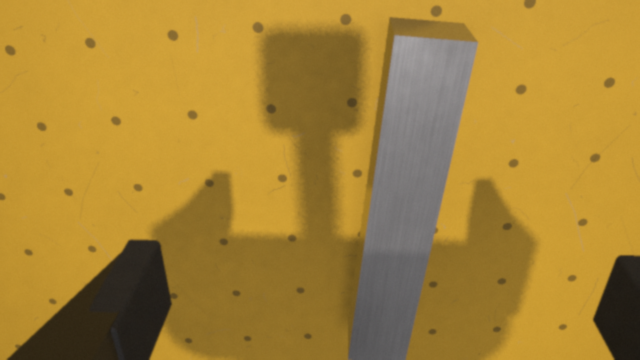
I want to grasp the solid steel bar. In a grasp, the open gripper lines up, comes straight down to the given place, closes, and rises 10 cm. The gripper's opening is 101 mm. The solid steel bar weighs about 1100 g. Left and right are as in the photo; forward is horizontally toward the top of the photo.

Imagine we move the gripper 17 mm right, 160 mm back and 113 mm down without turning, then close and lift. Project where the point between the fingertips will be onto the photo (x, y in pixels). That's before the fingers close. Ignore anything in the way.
[382, 358]

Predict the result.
The fingers miss it, and close on air.

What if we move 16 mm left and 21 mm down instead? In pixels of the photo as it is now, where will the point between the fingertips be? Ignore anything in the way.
[316, 226]

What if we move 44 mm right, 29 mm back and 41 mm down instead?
[504, 267]
